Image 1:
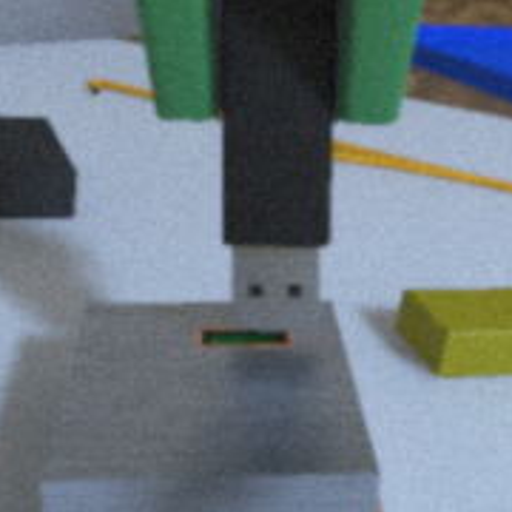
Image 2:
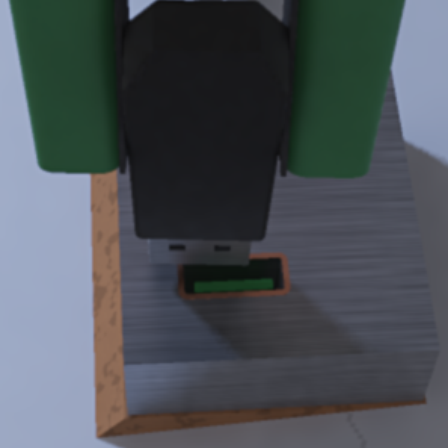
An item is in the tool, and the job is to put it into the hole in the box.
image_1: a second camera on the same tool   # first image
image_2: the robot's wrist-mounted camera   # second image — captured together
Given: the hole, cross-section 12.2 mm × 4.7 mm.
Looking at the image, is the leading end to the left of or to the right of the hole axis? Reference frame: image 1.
Right

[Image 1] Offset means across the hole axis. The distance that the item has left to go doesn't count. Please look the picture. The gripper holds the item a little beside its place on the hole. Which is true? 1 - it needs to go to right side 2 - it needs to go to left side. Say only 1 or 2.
2

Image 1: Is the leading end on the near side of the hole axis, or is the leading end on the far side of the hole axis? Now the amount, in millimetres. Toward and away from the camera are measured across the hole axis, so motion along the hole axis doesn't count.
Near side, 2.2 mm

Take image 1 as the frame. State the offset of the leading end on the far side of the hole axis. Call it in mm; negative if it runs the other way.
-2.2

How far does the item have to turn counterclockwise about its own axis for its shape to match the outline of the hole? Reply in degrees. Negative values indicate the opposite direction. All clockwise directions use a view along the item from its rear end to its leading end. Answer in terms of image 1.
+4

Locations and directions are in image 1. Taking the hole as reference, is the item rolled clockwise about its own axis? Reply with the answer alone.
Yes

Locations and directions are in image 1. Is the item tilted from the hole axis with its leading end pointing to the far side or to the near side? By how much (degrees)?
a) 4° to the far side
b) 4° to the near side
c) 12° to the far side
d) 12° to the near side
d

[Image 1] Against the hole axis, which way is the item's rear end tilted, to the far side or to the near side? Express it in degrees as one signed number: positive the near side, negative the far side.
-12
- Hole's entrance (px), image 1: (245, 337)
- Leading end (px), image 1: (275, 327)
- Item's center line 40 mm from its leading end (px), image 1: (278, 33)
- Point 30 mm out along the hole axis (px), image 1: (246, 133)
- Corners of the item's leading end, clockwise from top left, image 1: (232, 322), (317, 323), (319, 331), (231, 330)
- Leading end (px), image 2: (199, 247)
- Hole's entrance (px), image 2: (233, 275)
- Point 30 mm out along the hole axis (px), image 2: (242, 119)
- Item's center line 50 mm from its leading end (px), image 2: (206, 35)
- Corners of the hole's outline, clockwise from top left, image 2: (182, 261), (281, 257), (285, 290), (184, 294)
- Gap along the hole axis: 2.8 mm
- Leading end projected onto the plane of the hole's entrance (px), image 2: (199, 260)
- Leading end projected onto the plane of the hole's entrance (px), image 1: (274, 345)

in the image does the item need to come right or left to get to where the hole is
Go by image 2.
right

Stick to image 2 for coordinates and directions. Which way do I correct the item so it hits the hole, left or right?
right
